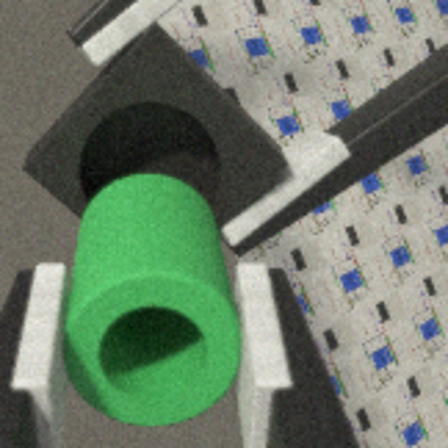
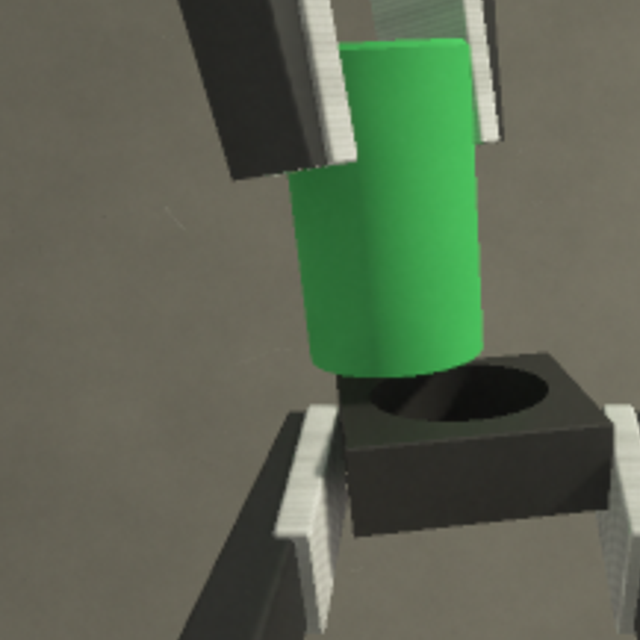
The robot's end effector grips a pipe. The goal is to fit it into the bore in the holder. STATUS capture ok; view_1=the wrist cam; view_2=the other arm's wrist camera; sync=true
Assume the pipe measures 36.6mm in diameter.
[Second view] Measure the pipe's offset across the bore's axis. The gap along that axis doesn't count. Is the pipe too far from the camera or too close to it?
Too far from the camera, by 11.0 mm.

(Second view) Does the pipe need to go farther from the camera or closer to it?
Closer to the camera, by 11.0 mm.

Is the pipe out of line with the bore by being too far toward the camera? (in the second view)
No

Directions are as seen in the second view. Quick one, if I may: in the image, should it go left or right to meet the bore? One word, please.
right

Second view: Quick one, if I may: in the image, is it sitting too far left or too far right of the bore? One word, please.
left

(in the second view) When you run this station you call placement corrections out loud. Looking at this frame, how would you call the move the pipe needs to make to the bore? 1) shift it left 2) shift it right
2
